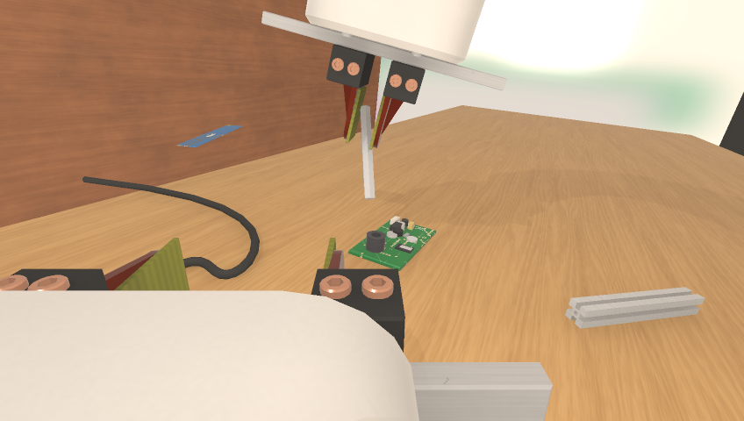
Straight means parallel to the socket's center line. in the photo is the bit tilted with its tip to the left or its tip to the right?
right

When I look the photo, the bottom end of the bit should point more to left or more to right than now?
left

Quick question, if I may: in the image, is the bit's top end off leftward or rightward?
It is off 9° leftward.

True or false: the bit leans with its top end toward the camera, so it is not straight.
False

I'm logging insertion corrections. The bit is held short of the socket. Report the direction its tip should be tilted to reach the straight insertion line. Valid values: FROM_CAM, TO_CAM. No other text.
FROM_CAM

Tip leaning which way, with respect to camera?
Toward the camera.

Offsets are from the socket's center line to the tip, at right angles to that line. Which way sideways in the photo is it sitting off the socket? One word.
left

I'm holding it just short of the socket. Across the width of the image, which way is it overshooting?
To the left.

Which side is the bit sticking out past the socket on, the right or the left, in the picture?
left
